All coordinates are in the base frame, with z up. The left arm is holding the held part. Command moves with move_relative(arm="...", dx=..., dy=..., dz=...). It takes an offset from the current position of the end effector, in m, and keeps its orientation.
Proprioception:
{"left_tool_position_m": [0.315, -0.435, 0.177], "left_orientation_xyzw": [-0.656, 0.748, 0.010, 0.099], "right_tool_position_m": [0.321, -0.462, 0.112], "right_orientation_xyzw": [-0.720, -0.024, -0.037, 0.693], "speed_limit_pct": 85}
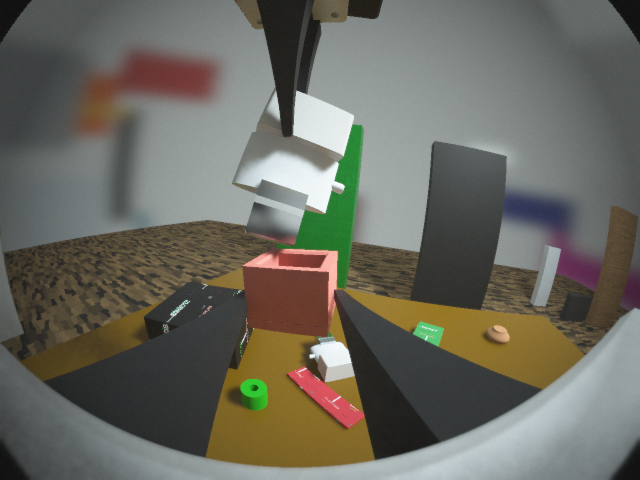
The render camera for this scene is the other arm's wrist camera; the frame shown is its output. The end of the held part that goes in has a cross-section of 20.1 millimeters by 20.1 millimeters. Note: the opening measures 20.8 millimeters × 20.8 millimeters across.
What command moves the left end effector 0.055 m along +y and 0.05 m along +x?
move_relative(arm="left", dx=0.050, dy=0.055, dz=0.000)
